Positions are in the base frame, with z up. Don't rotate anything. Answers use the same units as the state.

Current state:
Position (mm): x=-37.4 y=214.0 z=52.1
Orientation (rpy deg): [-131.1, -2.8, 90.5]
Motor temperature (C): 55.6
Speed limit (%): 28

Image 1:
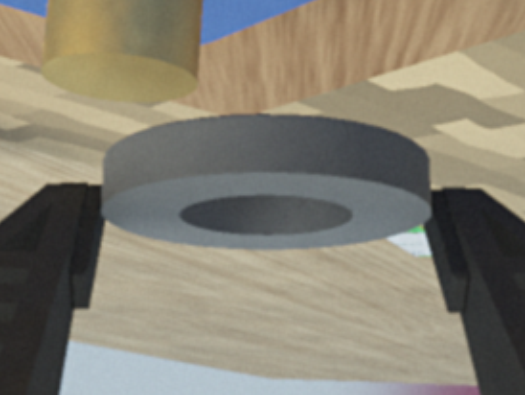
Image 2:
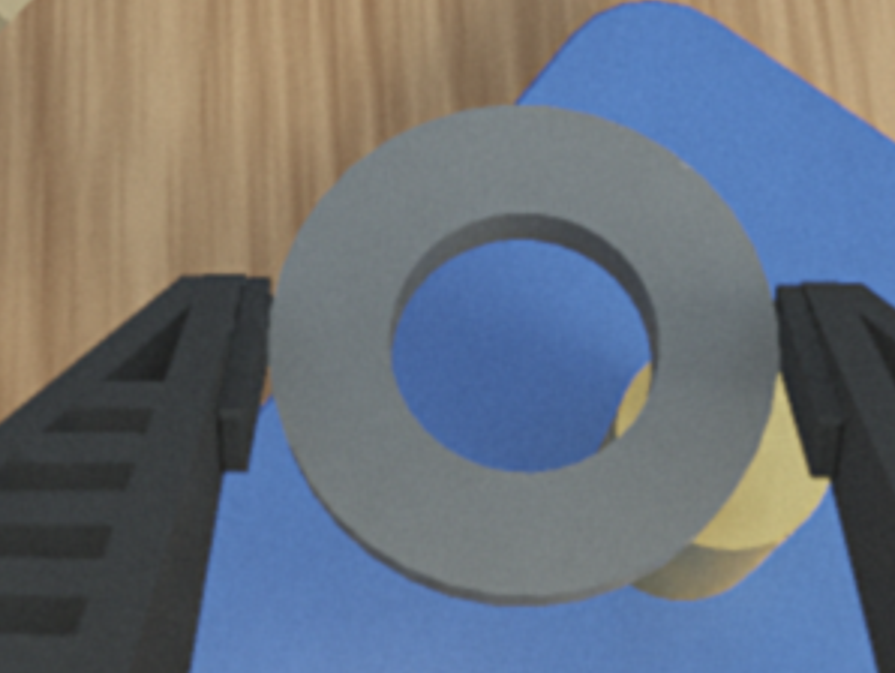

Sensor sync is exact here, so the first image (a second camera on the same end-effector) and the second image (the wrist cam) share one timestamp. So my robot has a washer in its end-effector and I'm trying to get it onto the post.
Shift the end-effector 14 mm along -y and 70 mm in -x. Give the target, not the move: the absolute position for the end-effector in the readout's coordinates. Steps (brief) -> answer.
Now at x=-37.4 y=214.0 z=52.1
Move by x=-70.0 y=-14.0 z=0.0
x: -37.4 - 70.0 = -107.4
y: 214.0 - 14.0 = 200.0
z: 52.1 + 0.0 = 52.1
Answer: x=-107.4 y=200.0 z=52.1
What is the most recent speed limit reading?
28%
